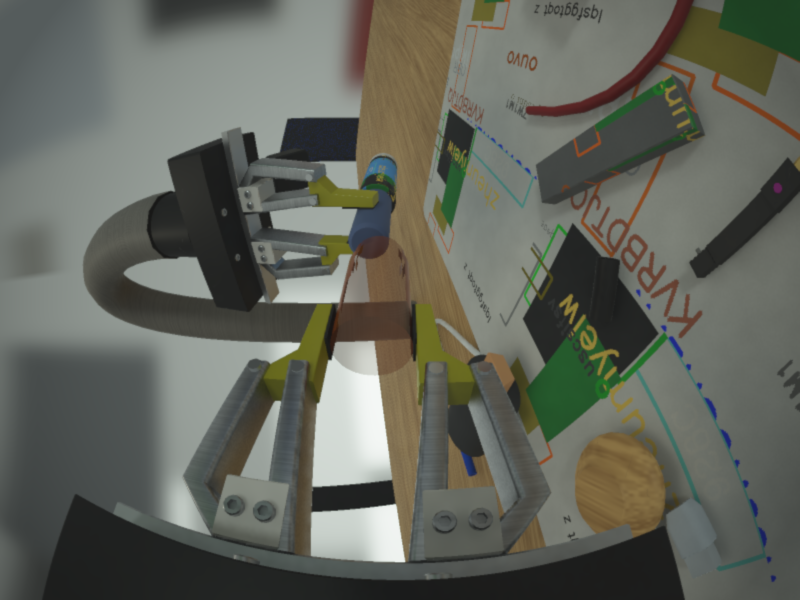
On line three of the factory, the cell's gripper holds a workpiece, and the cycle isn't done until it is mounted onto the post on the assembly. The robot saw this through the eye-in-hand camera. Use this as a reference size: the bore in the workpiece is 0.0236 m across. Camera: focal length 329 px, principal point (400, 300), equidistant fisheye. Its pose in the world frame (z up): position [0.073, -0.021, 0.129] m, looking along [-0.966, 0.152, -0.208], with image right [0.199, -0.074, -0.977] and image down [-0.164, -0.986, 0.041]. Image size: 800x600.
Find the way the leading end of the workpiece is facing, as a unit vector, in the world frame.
[-0.68, 0.71, -0.19]

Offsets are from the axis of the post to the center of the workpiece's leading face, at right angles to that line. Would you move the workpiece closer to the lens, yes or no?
Yes

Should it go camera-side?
Yes.

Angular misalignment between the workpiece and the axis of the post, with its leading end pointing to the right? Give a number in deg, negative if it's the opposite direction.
0

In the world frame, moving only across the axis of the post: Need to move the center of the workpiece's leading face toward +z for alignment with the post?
yes

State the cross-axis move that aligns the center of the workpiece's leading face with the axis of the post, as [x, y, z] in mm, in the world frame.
[3.1, 4.7, 6.6]
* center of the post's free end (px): (368, 242)
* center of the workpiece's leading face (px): (379, 258)
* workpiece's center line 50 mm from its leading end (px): (373, 319)
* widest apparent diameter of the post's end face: 34 px
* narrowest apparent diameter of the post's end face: 30 px
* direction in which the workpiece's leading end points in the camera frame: [-0.01, -0.59, 0.81]
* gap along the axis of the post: 6.4 mm
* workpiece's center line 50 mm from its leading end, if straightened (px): (373, 320)
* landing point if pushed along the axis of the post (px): (380, 252)
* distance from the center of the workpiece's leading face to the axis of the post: 8.7 mm
